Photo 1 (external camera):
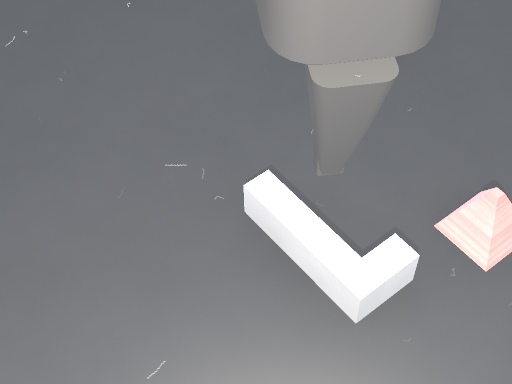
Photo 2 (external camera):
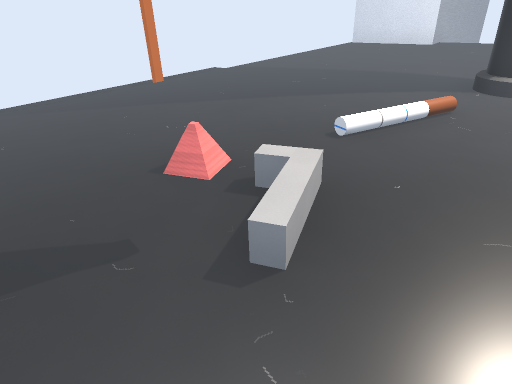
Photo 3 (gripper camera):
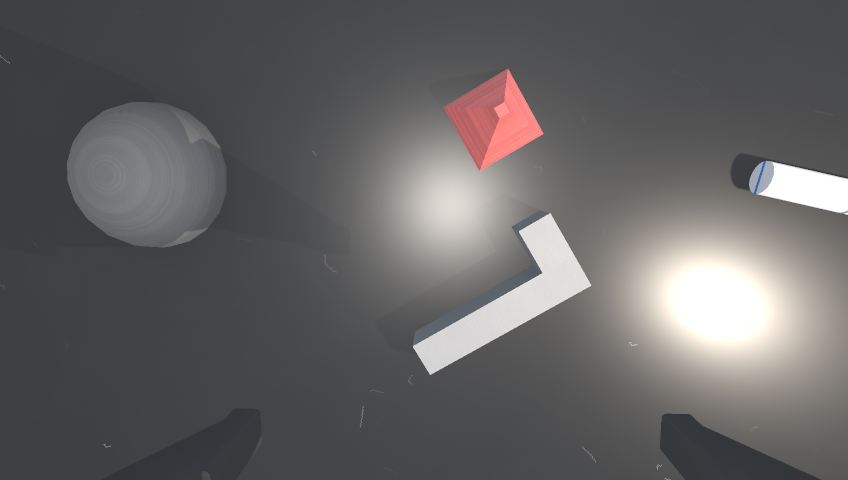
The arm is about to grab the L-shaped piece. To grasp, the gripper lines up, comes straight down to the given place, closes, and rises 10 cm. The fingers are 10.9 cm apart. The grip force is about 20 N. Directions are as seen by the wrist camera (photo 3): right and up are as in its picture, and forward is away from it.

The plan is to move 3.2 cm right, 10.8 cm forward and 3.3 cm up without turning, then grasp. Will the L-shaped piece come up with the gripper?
Yes.
